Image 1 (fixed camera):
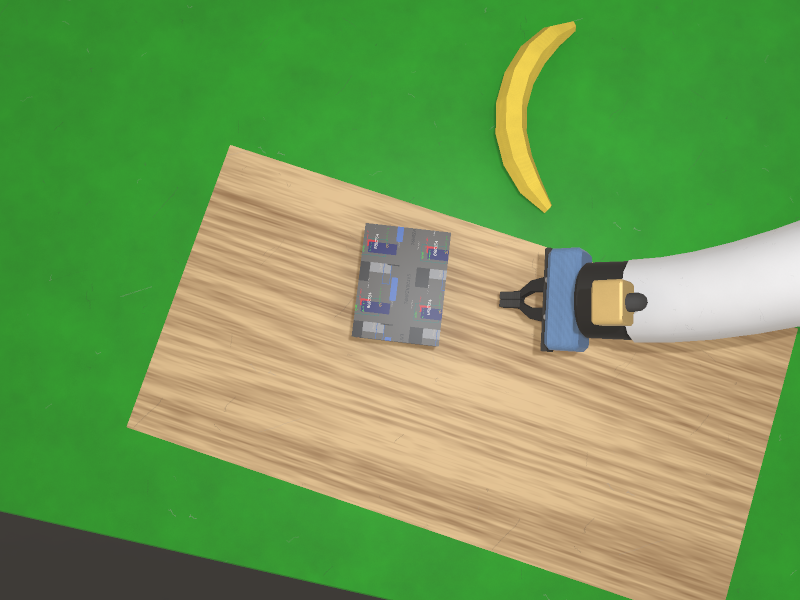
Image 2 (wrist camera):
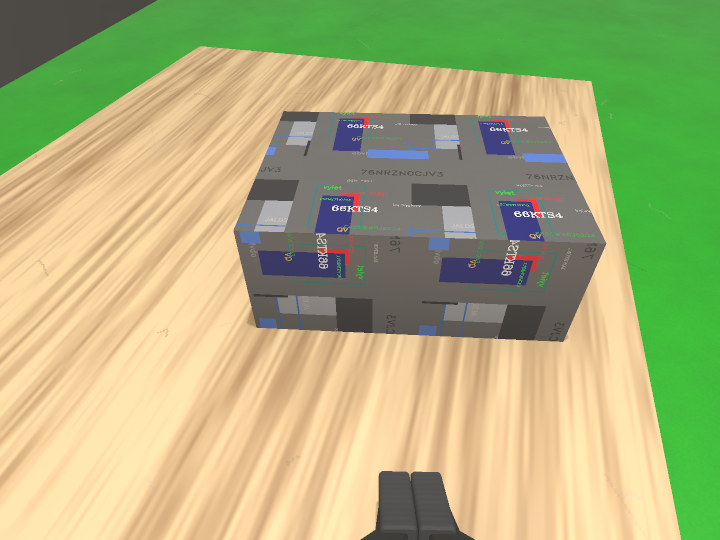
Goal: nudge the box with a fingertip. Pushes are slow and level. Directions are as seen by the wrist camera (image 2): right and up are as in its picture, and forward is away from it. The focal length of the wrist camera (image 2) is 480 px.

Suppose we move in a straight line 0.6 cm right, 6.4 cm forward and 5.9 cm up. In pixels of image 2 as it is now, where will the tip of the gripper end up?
(408, 258)

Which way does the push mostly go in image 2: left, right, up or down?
up

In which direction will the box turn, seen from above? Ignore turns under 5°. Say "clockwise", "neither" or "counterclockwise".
neither
